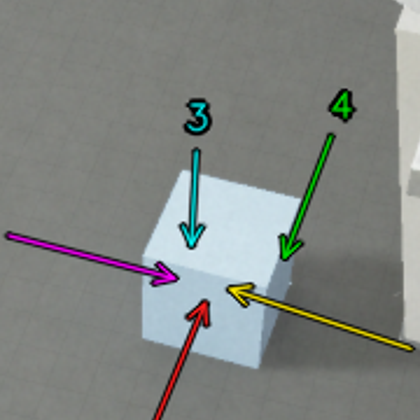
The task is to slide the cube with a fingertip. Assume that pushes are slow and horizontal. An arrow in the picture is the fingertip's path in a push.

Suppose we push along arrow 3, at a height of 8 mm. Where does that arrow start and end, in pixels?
From (196, 151) to (191, 244)

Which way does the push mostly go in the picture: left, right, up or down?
down

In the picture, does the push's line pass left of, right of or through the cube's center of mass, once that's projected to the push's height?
Left of it

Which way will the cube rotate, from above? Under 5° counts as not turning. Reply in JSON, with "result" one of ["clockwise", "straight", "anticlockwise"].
{"result": "anticlockwise"}
